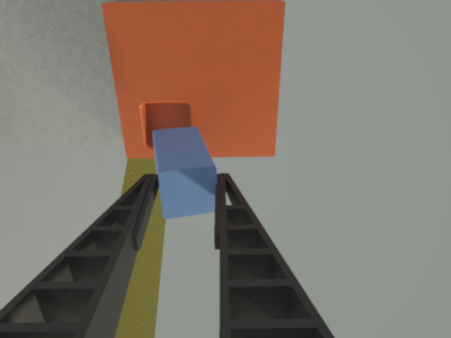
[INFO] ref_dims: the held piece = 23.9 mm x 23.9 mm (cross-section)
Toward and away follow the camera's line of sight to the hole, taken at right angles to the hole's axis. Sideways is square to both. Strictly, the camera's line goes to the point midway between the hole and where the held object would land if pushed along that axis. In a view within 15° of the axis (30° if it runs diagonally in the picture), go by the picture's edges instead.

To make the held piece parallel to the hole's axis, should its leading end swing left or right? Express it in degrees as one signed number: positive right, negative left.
13
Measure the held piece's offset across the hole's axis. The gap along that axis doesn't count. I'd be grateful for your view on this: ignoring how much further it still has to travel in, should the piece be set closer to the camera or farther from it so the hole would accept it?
closer
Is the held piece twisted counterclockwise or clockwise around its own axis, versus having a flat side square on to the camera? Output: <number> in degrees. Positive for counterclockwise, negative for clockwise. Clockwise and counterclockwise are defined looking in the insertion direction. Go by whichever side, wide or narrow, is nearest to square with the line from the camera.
-10
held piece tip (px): (176,148)
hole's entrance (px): (166,126)
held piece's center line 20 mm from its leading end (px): (181,166)
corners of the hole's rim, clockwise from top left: (140,103), (189,103), (191,147), (146,147)
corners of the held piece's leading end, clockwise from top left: (151,130), (198,126), (199,165), (156,171)
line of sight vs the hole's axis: 23°
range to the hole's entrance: 20.2 cm
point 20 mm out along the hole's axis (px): (161,140)
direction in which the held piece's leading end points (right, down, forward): [-0.24, -0.48, 0.85]
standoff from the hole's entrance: 19.7 mm
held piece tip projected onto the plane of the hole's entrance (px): (180,134)
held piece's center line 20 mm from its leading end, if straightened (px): (172,166)
